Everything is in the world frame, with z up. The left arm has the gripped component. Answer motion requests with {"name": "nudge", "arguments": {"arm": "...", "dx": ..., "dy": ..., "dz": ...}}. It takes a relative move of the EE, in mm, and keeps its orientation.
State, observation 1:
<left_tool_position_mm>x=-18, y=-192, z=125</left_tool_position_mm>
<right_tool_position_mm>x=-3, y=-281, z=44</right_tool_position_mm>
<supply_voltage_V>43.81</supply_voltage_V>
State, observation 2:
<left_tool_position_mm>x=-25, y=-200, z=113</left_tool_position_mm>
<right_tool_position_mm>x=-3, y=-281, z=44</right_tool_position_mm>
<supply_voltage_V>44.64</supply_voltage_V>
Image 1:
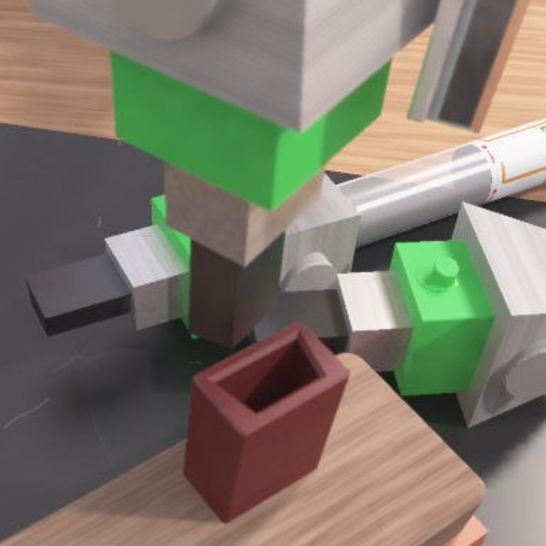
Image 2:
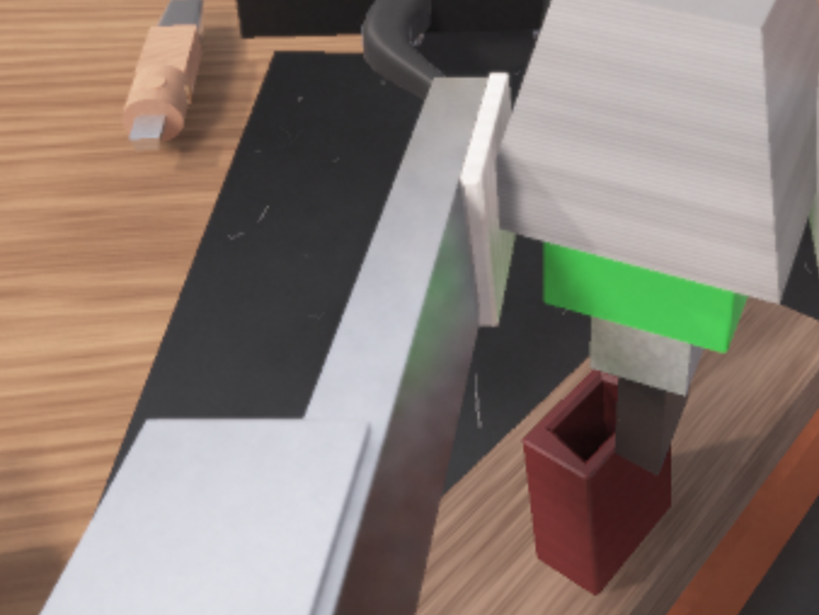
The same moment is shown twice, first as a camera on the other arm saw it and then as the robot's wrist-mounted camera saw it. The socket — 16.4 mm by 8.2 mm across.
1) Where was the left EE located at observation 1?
x=-18, y=-192, z=125
